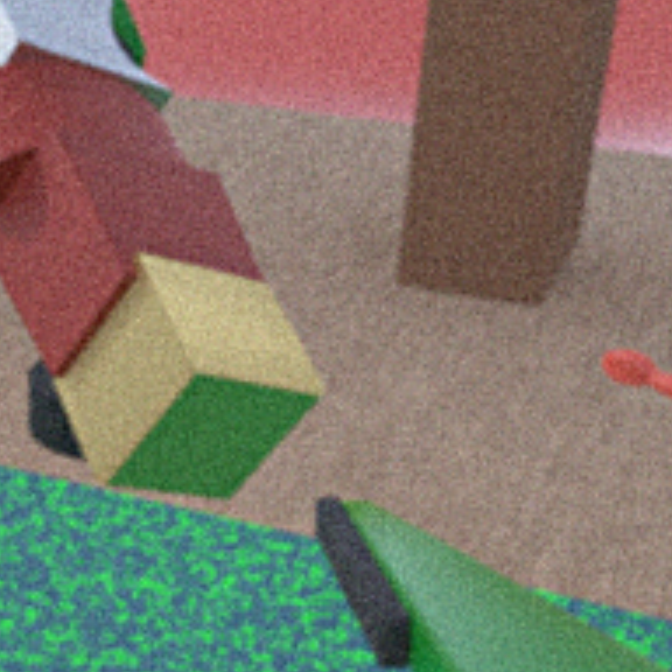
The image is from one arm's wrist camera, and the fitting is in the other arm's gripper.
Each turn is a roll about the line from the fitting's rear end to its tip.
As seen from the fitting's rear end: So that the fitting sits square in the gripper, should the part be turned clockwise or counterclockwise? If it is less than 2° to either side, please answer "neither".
Clockwise
